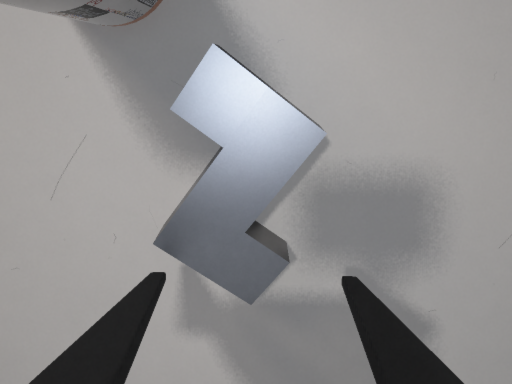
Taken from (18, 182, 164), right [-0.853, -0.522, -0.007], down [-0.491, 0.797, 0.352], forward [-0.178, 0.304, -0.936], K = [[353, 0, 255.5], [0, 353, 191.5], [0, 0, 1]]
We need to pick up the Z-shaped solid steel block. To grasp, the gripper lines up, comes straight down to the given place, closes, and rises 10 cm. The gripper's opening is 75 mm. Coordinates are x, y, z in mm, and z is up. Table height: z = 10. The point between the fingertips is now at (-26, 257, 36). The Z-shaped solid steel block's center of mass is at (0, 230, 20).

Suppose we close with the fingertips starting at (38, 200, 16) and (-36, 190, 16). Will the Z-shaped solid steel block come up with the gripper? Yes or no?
No
